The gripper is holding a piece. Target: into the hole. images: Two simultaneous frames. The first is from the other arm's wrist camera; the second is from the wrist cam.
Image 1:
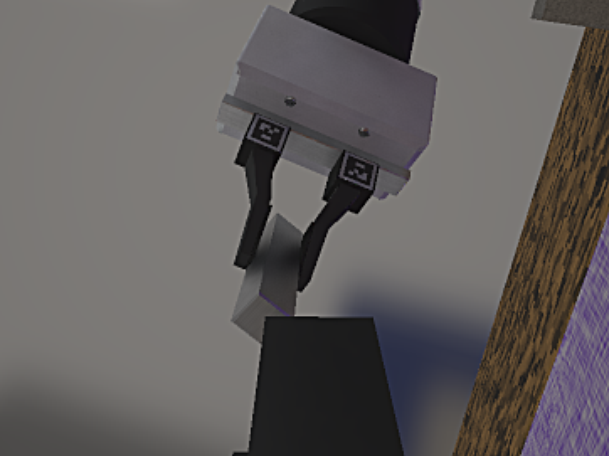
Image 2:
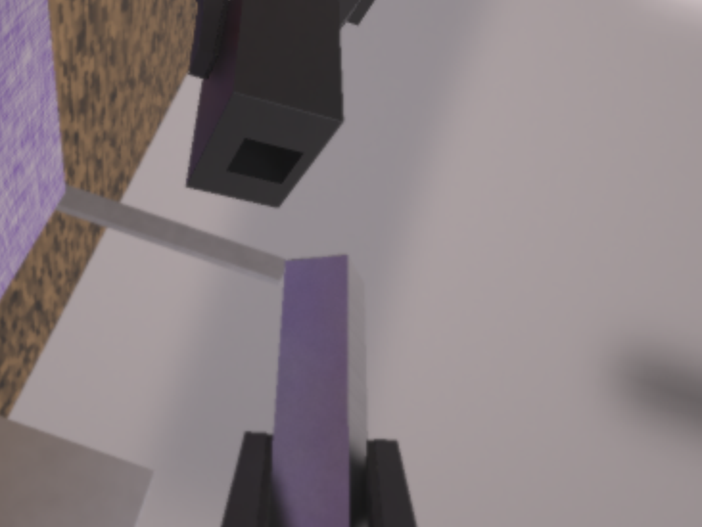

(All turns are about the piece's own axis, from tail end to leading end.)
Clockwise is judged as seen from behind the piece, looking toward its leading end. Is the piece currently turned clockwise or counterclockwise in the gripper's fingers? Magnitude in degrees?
counterclockwise, 17 deg
